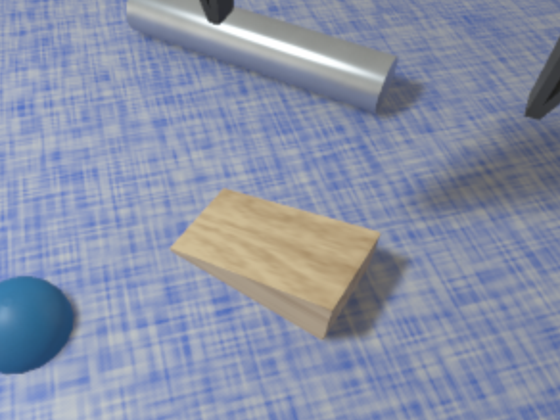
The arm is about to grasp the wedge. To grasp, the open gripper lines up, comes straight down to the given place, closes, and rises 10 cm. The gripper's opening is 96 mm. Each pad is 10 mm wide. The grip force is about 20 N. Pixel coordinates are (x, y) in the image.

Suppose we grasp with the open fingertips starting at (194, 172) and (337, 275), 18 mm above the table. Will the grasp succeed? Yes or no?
No
